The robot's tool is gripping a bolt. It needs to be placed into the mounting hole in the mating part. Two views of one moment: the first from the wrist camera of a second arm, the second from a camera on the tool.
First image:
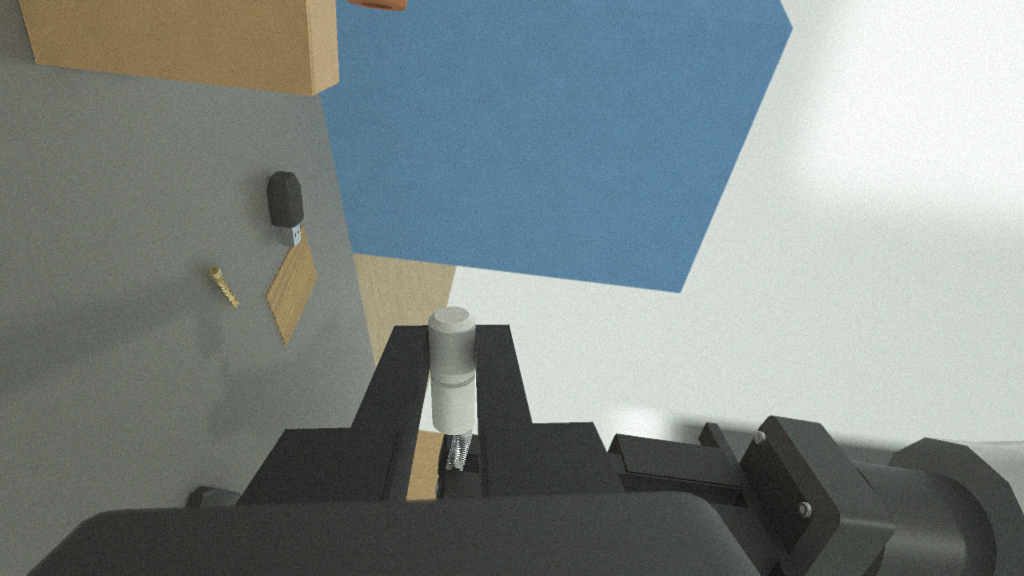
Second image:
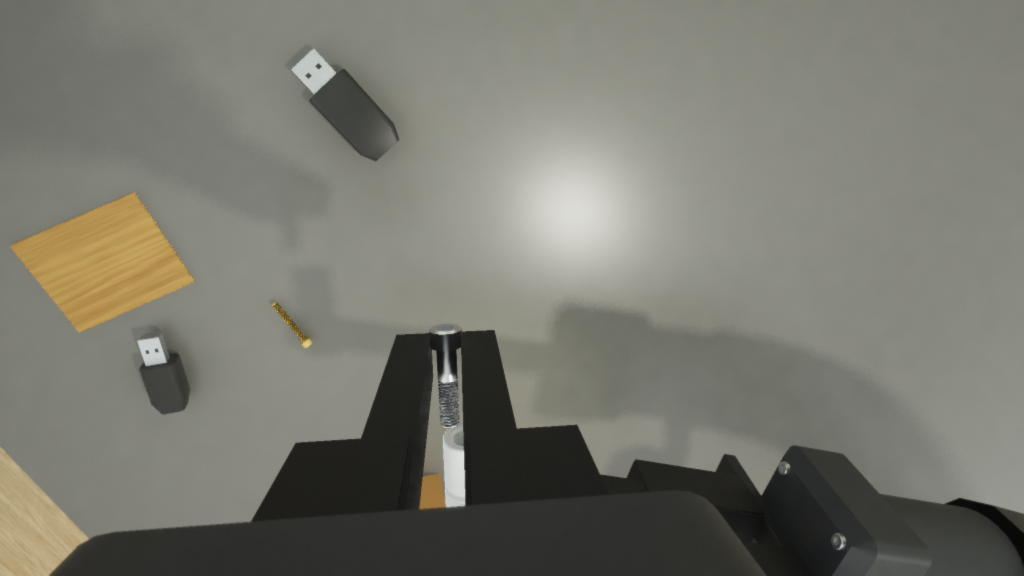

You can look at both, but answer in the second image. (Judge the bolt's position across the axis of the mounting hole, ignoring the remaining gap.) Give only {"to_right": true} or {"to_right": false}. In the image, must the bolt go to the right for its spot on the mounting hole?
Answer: {"to_right": true}
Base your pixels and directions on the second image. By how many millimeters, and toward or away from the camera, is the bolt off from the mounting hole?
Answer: 3.0 mm toward the camera.
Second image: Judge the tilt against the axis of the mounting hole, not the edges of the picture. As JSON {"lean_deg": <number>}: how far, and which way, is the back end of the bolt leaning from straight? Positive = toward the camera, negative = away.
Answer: {"lean_deg": -12}
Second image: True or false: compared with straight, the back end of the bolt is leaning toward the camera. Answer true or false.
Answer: false
